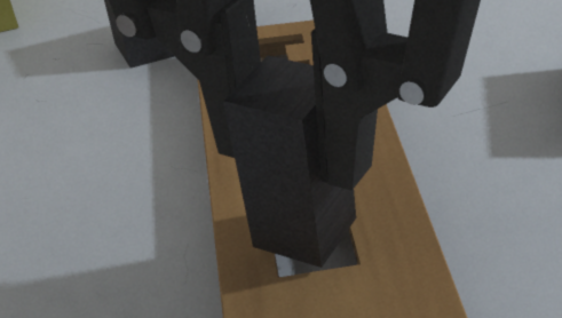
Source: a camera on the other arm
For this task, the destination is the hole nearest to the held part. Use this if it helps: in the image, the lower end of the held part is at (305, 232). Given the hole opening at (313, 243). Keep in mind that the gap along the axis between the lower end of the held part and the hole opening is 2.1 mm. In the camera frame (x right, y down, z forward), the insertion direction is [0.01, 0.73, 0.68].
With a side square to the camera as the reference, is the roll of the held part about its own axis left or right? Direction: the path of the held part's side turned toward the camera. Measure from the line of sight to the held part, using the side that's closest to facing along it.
left
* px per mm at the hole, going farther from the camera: 2.9
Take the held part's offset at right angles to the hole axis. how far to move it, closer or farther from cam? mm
closer, 1.7 mm
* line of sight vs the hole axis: 49 degrees
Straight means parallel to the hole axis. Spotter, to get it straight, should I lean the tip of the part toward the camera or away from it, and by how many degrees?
Toward the camera, 2°
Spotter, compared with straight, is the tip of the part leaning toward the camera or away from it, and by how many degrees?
Away from the camera, 2°
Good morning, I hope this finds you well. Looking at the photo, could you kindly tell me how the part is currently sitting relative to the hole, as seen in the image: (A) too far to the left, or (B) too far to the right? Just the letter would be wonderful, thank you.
A
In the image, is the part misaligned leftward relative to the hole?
Yes
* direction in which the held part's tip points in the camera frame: [0.04, 0.71, 0.71]
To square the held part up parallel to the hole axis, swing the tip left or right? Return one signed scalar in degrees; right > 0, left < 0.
-2
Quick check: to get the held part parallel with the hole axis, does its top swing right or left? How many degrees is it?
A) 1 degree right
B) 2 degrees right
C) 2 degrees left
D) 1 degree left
B
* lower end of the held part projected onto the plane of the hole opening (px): (306, 239)
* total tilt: 2 degrees
